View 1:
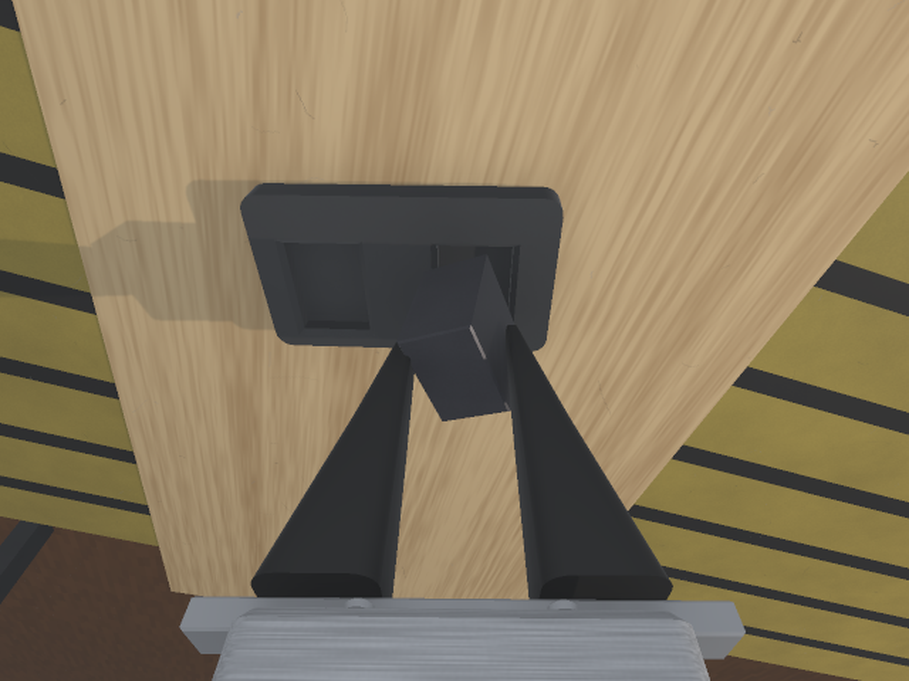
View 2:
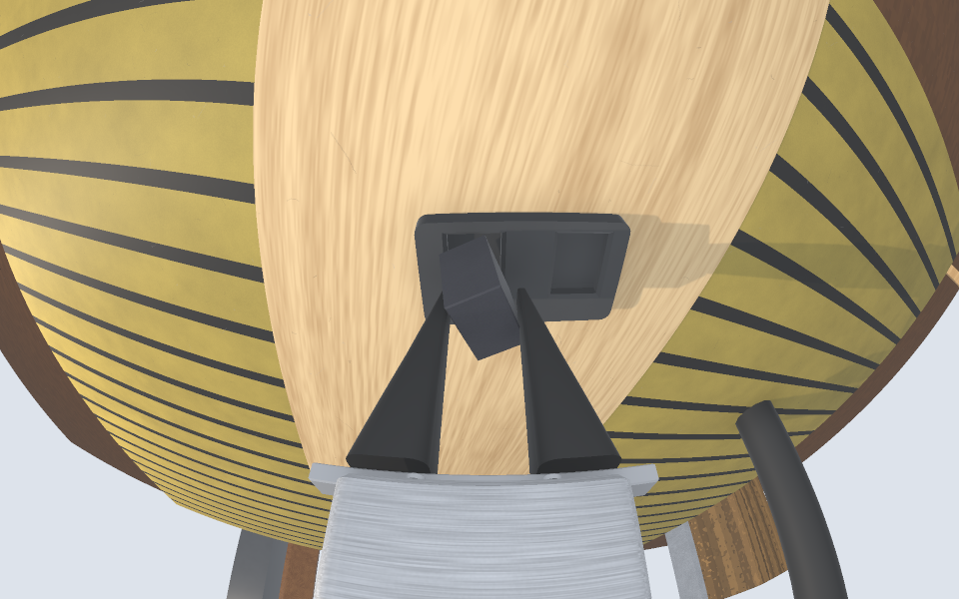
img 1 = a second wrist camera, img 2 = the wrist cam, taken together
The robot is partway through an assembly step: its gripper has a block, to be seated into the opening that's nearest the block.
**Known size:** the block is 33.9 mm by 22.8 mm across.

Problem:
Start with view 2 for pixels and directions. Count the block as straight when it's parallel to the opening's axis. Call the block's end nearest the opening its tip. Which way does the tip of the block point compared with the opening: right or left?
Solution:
Left

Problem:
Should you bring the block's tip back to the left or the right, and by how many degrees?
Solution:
The right, 6°

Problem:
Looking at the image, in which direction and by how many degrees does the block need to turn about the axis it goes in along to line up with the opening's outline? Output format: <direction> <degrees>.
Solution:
clockwise 22

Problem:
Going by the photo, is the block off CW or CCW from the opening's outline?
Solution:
It's off 22° CCW.

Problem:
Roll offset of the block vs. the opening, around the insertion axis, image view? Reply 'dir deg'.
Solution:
ccw 22

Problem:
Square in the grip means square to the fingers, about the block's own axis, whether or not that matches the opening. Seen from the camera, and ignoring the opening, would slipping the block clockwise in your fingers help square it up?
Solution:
Yes

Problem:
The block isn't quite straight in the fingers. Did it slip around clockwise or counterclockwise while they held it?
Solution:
It slipped around counterclockwise, 22 degrees.

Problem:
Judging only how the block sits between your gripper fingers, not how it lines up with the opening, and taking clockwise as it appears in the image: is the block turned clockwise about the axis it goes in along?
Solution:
No
